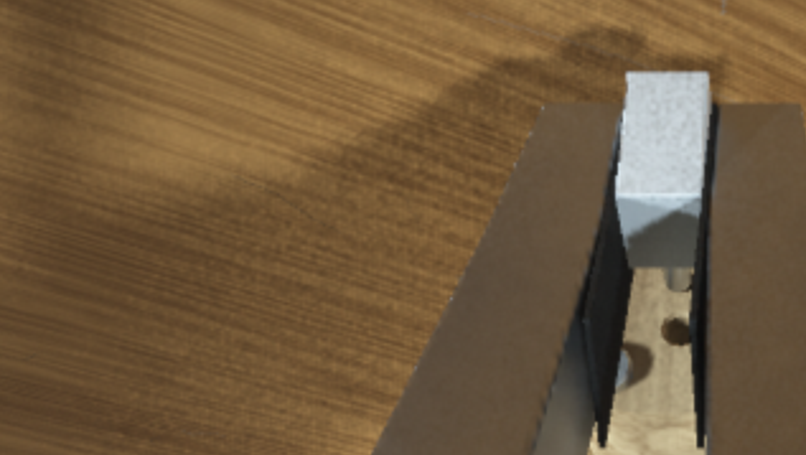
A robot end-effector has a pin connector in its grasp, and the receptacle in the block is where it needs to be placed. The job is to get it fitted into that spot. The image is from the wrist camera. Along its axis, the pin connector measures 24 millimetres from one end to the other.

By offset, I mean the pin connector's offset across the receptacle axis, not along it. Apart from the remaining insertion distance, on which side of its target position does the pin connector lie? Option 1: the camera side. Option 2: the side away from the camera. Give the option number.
2

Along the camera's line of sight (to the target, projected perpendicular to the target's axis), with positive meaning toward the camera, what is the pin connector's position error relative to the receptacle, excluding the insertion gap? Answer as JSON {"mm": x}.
{"mm": -1.6}

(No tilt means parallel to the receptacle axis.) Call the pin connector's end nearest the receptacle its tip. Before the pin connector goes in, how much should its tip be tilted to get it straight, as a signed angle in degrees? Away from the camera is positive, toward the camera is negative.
-2°
